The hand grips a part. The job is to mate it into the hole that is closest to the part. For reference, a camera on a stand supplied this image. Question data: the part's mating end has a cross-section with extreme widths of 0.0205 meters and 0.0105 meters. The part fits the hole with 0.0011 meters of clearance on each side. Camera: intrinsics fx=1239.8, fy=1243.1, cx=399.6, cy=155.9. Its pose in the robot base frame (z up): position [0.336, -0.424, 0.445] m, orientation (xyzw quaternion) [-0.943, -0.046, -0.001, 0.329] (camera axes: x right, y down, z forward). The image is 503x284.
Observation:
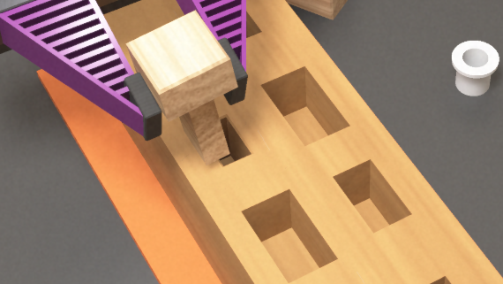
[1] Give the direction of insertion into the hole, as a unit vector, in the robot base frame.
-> [0.00, 0.00, -1.00]
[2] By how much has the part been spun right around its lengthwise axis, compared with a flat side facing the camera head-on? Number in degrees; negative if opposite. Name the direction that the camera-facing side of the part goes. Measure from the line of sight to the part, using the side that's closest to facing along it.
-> 13
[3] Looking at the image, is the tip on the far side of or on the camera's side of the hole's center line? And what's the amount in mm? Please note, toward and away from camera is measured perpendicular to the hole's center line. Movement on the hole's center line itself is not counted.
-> camera's side, 4 mm
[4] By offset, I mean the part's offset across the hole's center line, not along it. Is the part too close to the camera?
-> Yes.
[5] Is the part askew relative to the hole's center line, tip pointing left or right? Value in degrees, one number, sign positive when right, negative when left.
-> 6
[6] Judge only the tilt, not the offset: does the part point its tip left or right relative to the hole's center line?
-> right
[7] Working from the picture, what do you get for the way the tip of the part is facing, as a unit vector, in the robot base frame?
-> [0.09, 0.06, -0.99]
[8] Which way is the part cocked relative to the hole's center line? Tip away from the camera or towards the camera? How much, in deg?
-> away, 2 deg
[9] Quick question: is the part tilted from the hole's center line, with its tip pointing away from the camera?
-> yes
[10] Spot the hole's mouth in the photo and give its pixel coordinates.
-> (224, 140)
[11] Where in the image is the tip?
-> (207, 143)
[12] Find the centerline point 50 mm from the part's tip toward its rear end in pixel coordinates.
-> (181, 63)
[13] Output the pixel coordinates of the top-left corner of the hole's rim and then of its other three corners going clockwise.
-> (198, 127), (226, 115), (251, 152), (223, 165)
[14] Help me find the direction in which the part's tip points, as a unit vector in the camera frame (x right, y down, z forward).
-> [0.06, 0.58, 0.82]
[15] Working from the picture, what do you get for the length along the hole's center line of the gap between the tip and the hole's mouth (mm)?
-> 4 mm
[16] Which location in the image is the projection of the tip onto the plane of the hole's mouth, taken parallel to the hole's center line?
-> (207, 149)
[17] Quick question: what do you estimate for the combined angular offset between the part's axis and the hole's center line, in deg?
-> 6 deg
